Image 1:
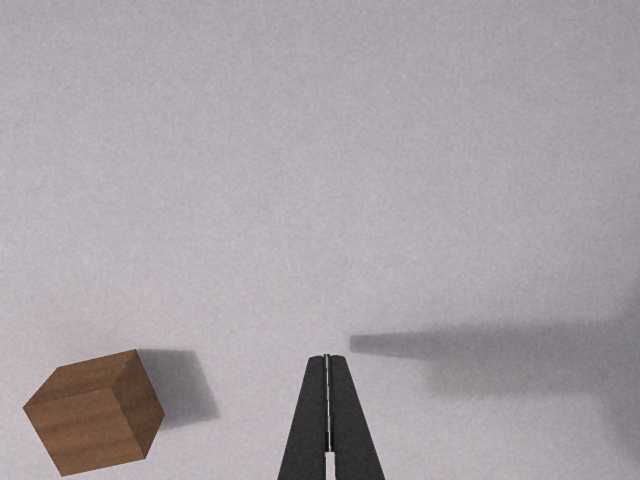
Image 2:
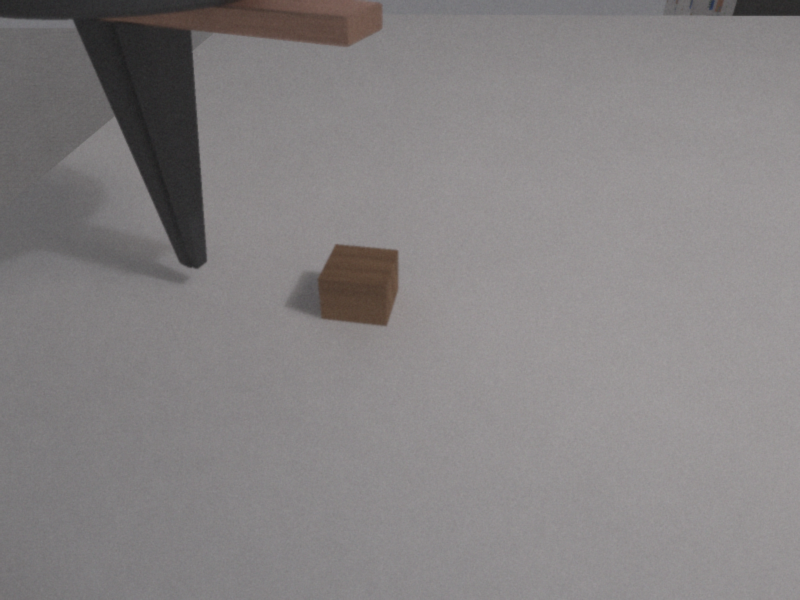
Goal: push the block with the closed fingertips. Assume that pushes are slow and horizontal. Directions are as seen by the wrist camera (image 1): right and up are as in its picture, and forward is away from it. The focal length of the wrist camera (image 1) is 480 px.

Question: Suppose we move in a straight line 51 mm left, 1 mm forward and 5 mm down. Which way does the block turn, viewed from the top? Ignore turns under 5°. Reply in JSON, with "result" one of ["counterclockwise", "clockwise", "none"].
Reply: {"result": "counterclockwise"}

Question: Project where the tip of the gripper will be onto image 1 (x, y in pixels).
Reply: [110, 380]

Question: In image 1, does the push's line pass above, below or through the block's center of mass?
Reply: Above it

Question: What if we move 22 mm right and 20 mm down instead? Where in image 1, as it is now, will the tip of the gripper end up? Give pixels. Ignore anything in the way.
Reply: [420, 450]

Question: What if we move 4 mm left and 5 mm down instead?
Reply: [310, 384]

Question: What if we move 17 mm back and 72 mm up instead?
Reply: [328, 22]
